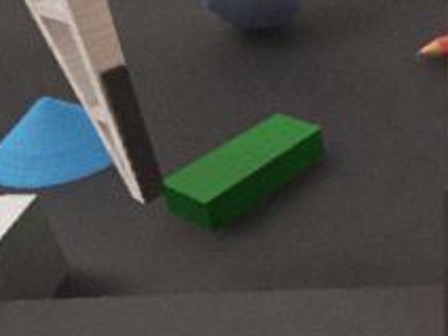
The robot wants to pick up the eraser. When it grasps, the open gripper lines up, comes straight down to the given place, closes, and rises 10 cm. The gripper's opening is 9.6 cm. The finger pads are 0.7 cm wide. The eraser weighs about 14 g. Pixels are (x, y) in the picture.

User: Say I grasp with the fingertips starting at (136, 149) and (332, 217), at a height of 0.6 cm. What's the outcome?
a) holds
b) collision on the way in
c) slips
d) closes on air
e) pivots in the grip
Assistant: a
